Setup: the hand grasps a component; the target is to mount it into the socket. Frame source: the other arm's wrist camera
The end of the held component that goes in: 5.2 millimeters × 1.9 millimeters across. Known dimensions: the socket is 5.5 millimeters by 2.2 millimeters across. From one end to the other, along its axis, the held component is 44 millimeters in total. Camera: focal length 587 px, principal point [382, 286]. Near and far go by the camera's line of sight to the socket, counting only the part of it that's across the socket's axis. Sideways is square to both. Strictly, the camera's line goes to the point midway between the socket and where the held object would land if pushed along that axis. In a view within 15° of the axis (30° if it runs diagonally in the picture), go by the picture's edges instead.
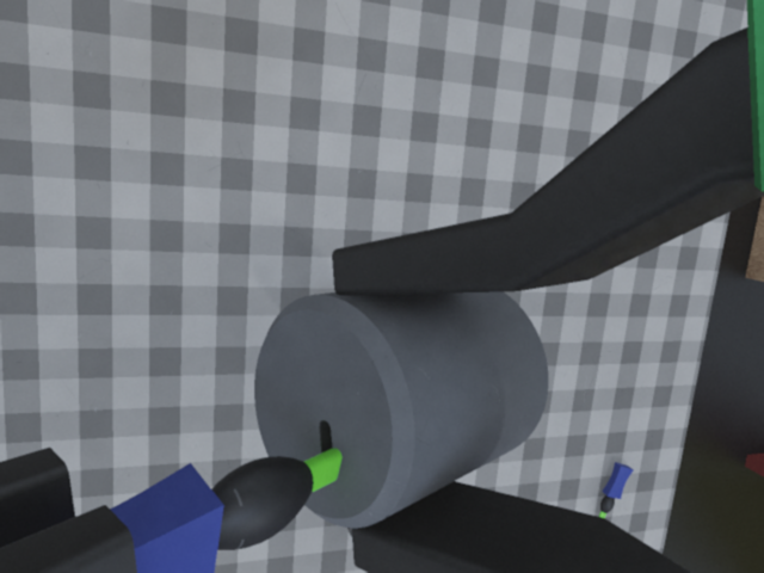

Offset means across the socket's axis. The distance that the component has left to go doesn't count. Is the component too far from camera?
No
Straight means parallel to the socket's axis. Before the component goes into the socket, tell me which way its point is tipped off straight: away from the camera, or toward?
Toward
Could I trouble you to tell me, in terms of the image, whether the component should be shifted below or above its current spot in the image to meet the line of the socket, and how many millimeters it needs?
Above, 3.2 mm
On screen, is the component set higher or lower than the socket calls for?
lower
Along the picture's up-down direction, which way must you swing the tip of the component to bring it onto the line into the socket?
Downward
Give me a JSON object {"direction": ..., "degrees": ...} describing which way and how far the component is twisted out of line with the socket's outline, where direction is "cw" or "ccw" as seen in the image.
{"direction": "cw", "degrees": 29}
